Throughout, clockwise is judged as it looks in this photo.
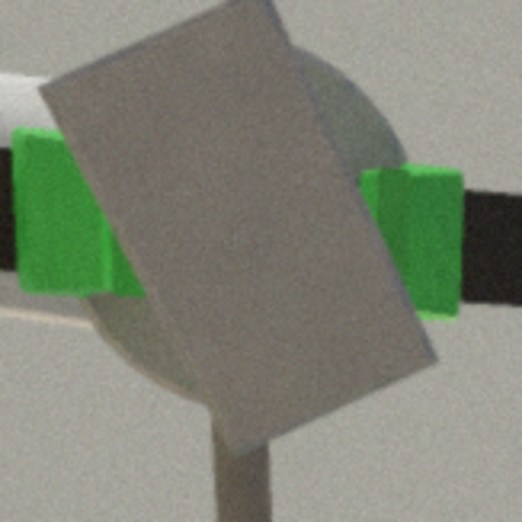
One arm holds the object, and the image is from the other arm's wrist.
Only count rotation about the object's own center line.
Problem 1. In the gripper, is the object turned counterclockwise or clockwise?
counterclockwise
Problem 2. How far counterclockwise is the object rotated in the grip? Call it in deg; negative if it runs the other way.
+28
